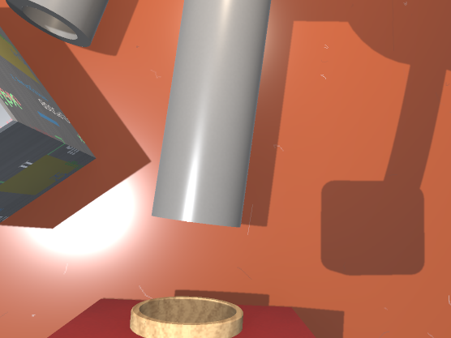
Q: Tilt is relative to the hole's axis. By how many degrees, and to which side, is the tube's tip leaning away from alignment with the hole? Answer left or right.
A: 4 degrees, left
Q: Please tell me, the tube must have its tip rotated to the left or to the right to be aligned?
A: To the right.
